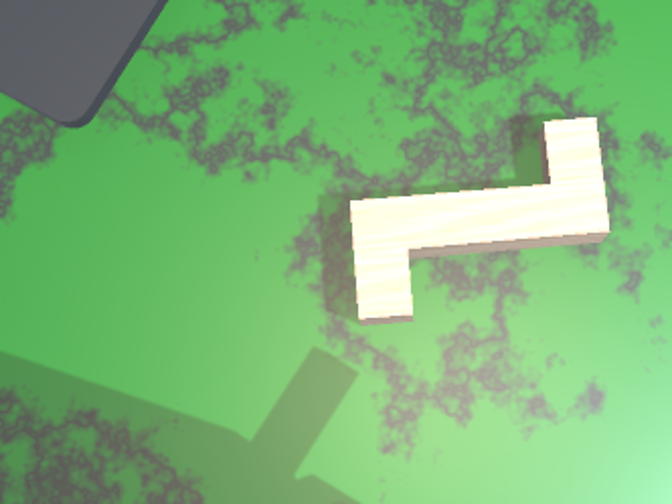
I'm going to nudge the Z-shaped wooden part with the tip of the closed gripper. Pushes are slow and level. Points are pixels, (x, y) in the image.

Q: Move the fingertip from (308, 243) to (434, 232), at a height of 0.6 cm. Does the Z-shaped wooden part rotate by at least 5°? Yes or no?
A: No
